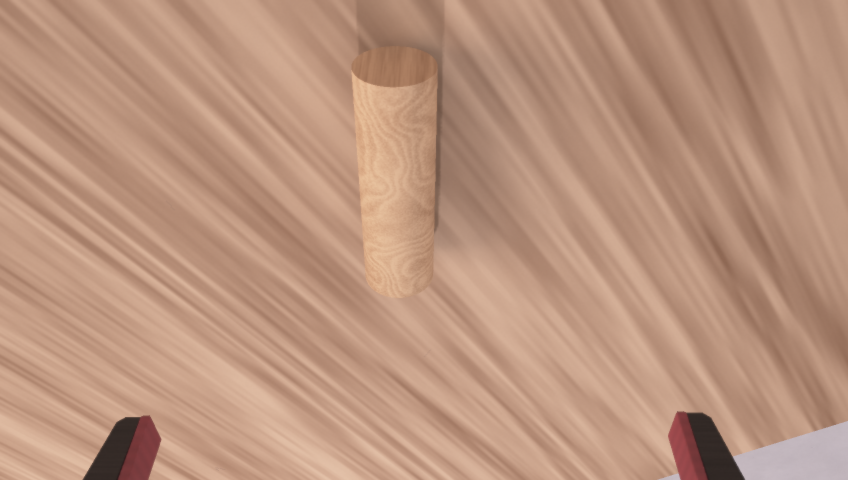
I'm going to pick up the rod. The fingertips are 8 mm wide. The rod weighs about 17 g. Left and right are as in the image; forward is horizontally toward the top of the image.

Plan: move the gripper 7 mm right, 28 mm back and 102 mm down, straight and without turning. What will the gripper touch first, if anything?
The table

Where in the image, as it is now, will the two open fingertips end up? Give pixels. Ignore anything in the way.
[290, 210] and [594, 206]

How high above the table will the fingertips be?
-7 mm
